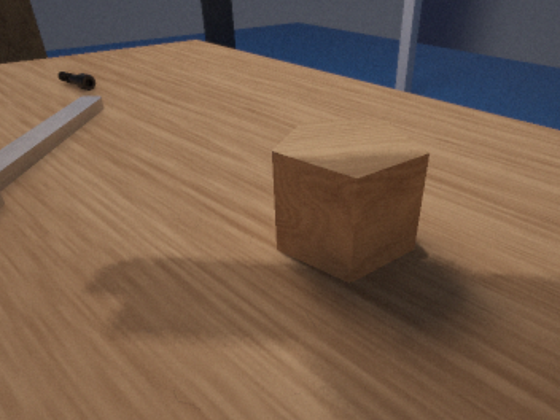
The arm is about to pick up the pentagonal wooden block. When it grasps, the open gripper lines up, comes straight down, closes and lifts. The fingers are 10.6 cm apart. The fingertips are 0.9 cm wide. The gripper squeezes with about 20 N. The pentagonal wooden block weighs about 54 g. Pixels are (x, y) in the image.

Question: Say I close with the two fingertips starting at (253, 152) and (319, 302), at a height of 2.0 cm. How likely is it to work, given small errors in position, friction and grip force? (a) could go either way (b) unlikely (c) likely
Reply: b
